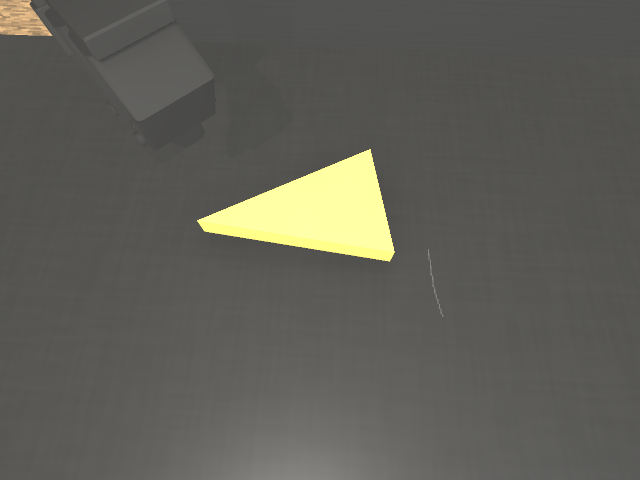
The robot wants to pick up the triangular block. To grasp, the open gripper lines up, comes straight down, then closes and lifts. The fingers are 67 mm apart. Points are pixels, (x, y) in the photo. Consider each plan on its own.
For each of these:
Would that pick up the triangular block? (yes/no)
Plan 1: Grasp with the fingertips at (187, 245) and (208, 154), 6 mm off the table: yes
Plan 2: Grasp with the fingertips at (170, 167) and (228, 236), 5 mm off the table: no
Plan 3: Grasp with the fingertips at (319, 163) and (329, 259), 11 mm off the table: yes
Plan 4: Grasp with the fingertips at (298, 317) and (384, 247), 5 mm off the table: no
